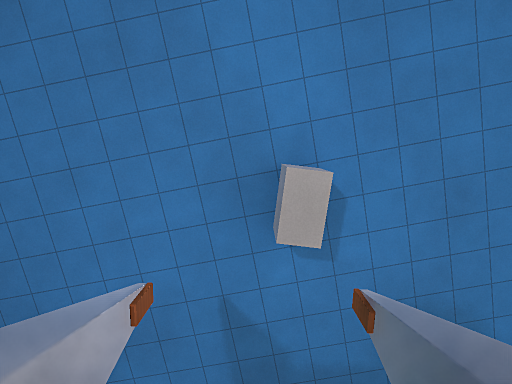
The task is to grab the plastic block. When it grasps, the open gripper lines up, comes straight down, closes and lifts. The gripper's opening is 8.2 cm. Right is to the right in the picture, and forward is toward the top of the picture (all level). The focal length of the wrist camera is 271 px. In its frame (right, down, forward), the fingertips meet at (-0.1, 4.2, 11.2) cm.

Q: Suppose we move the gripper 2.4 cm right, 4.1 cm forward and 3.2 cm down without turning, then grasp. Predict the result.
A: It's held firmly, and lifts cleanly.
